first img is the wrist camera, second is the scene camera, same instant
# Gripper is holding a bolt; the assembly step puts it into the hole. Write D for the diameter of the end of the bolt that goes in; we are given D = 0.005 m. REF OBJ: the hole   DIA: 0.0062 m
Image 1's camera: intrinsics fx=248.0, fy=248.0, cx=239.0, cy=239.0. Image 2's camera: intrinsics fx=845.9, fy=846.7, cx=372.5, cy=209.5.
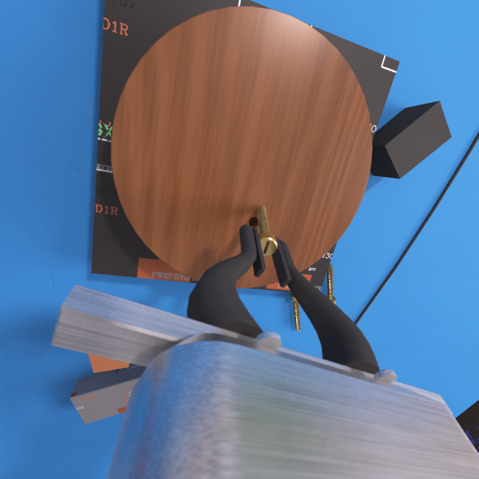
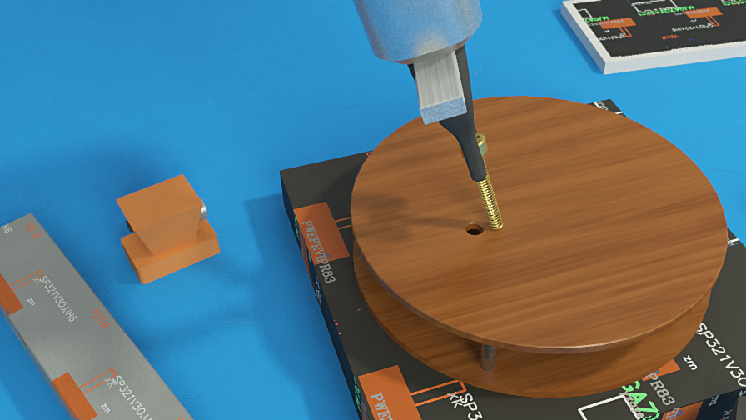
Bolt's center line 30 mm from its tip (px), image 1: [264, 236]

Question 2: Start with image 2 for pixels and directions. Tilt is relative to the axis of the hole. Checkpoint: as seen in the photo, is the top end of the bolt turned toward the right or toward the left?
left
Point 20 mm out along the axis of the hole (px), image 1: [264, 232]
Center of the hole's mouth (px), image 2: [474, 228]
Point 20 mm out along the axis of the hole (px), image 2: [477, 187]
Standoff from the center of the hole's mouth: 0.8 mm
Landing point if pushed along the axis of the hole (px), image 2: [496, 227]

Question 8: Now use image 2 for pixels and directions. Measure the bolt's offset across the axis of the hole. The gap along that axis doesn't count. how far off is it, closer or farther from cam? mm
farther, 1.6 mm
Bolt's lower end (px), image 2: [496, 225]
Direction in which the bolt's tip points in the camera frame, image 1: [0.02, -0.51, 0.86]
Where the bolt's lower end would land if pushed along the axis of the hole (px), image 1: [261, 209]
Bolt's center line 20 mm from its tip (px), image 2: [484, 183]

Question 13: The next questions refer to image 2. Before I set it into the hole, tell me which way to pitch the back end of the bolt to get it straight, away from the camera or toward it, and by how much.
Toward the camera by 3°

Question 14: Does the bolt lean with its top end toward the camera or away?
away
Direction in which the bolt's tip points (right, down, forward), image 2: [0.31, 0.76, 0.57]
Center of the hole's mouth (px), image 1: [254, 222]
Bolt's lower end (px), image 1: [261, 209]

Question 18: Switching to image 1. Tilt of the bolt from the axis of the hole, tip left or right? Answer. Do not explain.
Right

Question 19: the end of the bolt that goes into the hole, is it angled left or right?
right
